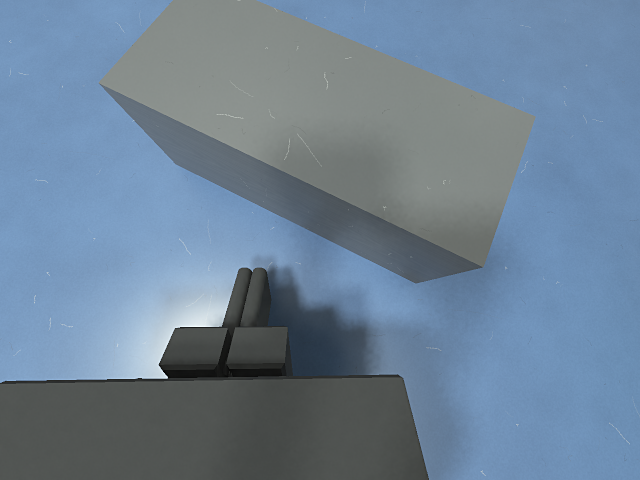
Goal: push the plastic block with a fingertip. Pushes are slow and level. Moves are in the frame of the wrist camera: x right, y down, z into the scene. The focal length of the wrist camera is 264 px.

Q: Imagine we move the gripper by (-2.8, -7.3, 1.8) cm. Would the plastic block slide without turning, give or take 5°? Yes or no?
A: No
